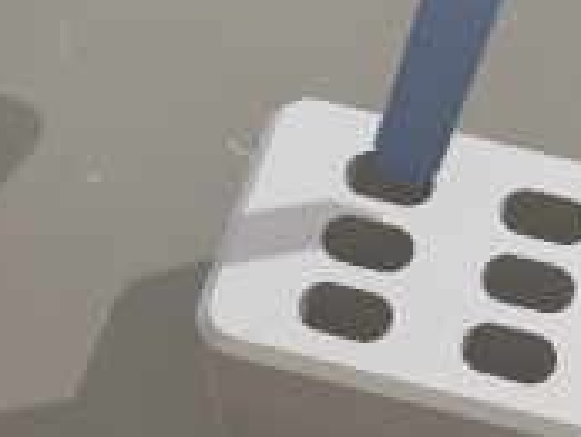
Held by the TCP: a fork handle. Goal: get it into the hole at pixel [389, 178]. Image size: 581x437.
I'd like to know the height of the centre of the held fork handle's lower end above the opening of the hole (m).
0.0078 m

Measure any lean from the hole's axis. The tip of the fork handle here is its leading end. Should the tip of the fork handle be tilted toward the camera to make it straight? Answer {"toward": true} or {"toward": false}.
{"toward": false}

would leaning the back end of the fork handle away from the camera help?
no

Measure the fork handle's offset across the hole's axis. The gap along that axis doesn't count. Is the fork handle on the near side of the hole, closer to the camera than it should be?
Yes

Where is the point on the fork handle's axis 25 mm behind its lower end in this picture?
[446, 43]

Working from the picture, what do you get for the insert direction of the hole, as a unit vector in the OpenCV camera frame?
[-0.03, 0.52, 0.86]

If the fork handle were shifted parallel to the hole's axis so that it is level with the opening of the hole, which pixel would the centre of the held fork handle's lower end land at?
[399, 205]

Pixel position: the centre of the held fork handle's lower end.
[400, 175]

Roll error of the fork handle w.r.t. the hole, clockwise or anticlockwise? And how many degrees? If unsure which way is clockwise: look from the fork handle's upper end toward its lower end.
Clockwise, 8°

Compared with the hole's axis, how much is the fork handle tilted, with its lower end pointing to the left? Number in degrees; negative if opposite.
12

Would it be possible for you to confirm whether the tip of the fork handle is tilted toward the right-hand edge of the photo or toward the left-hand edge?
It is tilted toward the left-hand edge.

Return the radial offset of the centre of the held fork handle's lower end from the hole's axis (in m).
0.0044 m
